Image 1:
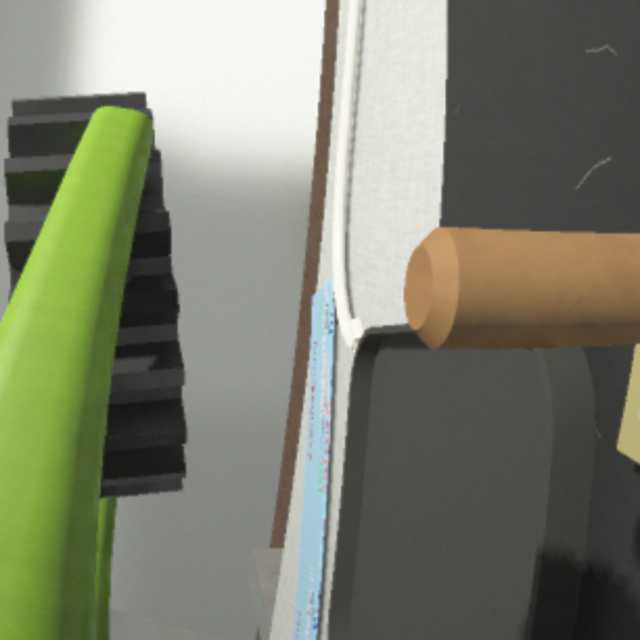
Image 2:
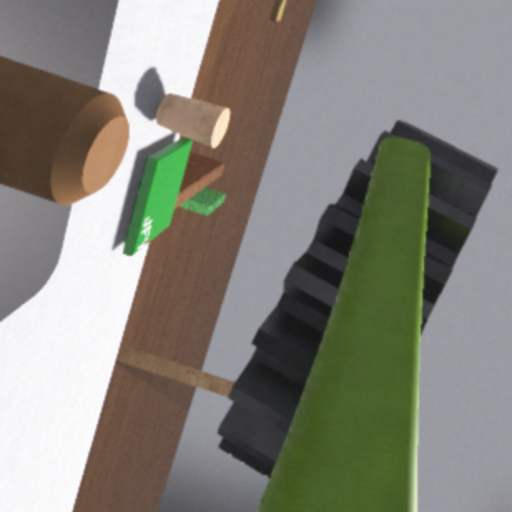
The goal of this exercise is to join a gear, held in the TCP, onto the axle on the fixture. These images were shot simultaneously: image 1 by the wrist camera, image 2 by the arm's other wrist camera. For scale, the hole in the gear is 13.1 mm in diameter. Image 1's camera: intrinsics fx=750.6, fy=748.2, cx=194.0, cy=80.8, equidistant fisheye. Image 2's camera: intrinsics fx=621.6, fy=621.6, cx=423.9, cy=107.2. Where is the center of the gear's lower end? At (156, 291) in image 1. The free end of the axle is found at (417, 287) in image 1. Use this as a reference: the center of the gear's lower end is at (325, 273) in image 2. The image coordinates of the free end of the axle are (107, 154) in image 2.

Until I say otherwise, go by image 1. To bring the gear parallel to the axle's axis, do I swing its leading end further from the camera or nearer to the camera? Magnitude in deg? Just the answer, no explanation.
4.9° nearer

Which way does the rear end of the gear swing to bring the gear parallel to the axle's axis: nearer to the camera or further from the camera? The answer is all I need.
further

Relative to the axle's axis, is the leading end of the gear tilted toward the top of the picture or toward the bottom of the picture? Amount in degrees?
10.4° up

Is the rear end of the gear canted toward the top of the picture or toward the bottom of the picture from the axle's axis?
down

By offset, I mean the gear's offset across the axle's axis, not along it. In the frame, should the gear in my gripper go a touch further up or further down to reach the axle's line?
up

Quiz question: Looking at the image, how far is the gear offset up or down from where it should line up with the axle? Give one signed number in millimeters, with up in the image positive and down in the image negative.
-2.0 mm

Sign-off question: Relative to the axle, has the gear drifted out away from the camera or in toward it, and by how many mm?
In toward the camera, 4.1 mm

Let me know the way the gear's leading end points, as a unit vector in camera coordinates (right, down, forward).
[0.99, -0.06, 0.15]

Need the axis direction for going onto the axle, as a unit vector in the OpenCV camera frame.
[1.00, 0.10, 0.02]

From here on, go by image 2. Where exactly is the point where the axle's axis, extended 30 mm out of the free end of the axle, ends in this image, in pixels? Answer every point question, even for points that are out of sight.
(369, 242)

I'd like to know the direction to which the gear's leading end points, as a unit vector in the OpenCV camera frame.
[-0.89, -0.44, 0.12]

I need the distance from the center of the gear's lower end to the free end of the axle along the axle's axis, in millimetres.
26.5

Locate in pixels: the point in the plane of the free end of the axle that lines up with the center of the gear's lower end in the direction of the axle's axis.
(90, 195)

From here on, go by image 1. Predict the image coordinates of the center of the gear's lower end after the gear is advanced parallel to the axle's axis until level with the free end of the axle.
(430, 307)
